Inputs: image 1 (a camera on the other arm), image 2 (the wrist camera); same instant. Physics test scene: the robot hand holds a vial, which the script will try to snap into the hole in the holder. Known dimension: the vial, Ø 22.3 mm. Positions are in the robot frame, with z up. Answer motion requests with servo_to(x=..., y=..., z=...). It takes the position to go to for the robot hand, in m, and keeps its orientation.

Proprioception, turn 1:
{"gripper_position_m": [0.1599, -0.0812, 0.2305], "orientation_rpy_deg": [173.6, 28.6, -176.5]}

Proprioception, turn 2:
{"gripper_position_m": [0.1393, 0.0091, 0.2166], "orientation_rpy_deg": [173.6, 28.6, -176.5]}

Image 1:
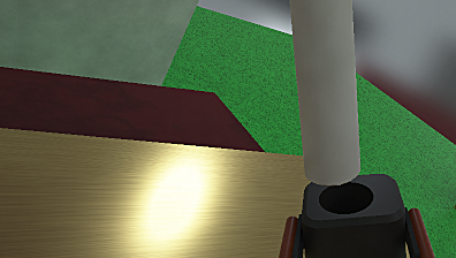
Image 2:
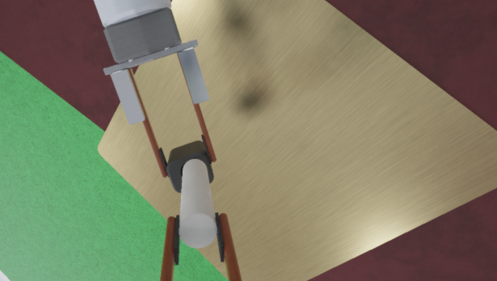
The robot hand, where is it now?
[0.1393, 0.0091, 0.2166]
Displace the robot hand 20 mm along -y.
servo_to(x=0.1393, y=-0.0109, z=0.2166)
